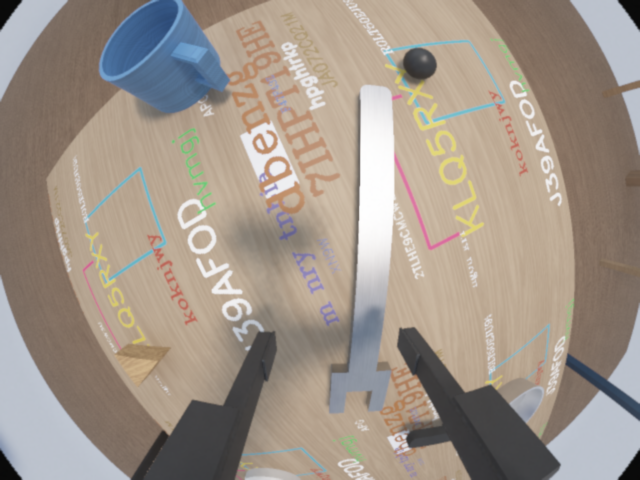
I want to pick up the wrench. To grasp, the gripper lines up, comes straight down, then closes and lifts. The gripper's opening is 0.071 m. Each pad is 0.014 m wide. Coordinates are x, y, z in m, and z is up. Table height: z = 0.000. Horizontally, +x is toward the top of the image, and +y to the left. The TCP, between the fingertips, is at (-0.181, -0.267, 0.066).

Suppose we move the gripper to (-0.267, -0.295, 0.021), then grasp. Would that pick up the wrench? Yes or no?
No

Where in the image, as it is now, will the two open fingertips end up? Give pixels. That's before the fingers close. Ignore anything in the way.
(322, 392) and (399, 386)

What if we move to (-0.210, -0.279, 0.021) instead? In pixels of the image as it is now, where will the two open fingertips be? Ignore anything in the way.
(303, 342) and (391, 338)

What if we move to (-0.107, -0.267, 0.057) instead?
(273, 208) and (402, 208)

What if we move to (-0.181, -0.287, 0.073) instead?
(310, 348) and (432, 339)

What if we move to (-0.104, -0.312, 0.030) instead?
(349, 204) and (446, 206)
